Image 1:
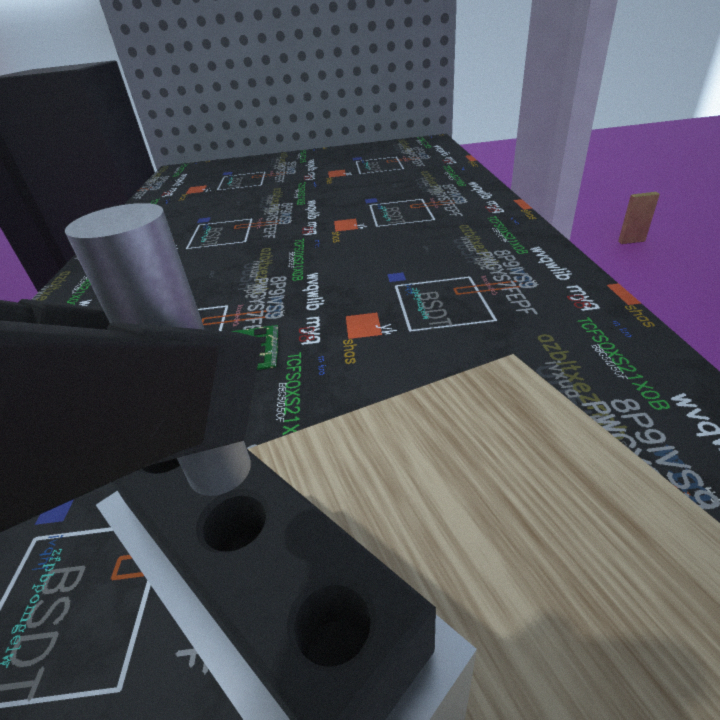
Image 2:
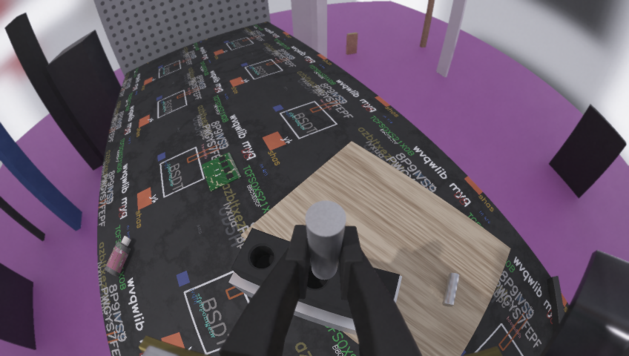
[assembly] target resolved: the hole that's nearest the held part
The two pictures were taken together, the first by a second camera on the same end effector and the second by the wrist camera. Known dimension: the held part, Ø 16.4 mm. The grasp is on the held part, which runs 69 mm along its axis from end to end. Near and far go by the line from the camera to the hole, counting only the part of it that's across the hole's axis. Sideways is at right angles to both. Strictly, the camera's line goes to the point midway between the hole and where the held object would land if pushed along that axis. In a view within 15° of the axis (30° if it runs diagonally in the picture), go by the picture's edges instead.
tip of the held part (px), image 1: (220,470)
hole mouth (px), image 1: (233,519)
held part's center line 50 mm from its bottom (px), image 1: (153,310)
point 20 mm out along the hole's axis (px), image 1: (215,479)
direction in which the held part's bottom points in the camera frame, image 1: [0.09, 0.79, 0.61]
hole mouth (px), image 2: (315,275)
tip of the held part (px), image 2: (324,267)
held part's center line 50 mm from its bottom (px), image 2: (325,236)
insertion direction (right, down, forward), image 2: [0.03, 0.61, 0.79]
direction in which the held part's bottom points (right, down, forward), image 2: [0.03, 0.61, 0.79]
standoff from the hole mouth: 29.8 mm
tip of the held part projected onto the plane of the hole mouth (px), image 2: (324,278)
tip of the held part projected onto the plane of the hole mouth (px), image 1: (246,532)
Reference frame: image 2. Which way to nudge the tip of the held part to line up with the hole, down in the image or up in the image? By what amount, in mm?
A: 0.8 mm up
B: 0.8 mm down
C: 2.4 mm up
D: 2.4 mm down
C
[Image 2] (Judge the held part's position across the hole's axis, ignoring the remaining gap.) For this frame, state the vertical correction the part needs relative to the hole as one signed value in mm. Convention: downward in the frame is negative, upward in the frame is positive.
+2.4 mm
